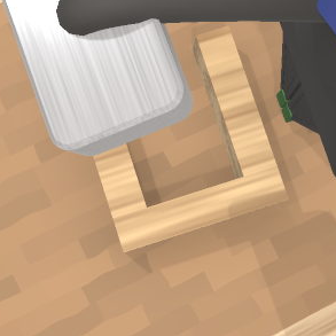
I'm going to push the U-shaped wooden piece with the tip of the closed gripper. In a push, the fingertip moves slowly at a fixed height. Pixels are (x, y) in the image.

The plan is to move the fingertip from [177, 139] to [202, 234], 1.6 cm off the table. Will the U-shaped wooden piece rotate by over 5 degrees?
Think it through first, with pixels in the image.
In the image, it goes mostly down.
The center of mass is at [180, 155].
The push's line passes through the center of mass.
Pushing down, through the center of mass, slides it with almost no turn.
Answer: No.
